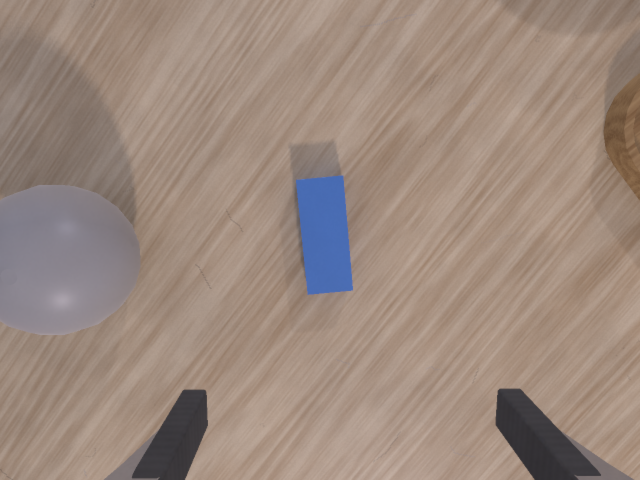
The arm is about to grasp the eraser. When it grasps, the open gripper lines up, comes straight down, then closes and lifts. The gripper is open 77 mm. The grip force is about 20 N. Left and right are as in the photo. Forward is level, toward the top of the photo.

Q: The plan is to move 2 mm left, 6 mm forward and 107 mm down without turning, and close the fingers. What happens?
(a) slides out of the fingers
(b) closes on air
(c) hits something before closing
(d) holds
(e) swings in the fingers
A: b
